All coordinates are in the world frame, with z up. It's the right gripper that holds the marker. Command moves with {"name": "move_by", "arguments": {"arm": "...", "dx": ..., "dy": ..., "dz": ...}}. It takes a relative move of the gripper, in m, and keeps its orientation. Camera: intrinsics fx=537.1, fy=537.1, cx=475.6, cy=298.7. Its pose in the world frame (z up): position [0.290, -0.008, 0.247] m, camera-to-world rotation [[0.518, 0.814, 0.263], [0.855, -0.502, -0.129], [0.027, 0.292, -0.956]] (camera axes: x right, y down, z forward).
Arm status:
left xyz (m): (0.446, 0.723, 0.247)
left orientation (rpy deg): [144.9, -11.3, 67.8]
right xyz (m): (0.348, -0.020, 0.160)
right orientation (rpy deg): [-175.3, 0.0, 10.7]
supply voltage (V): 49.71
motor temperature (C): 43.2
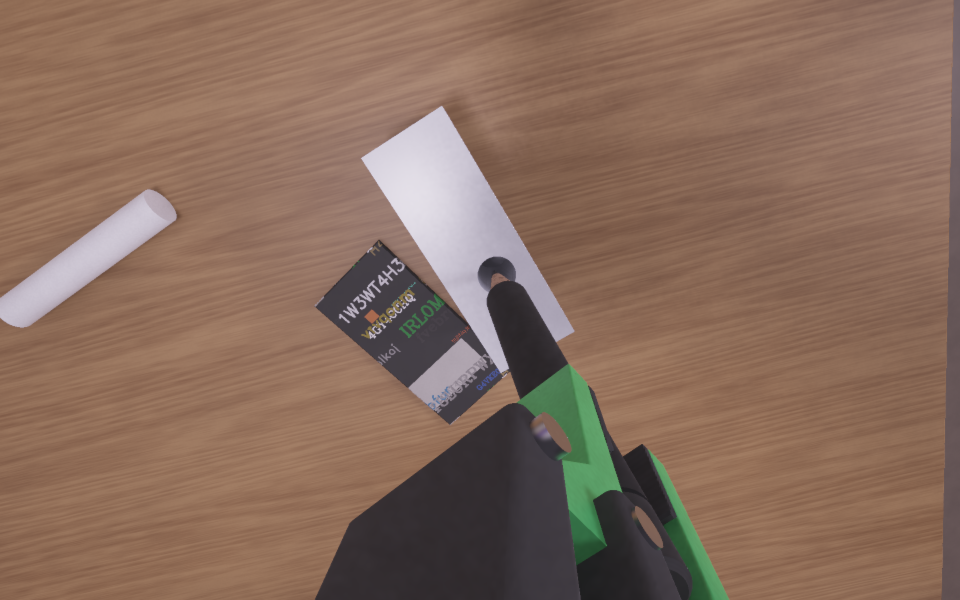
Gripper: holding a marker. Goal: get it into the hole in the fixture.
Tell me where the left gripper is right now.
(0.446, 0.723, 0.247)
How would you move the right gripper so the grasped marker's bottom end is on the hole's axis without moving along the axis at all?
{"name": "move_by", "arguments": {"arm": "right", "dx": 0.001, "dy": 0.000, "dz": 0.000}}
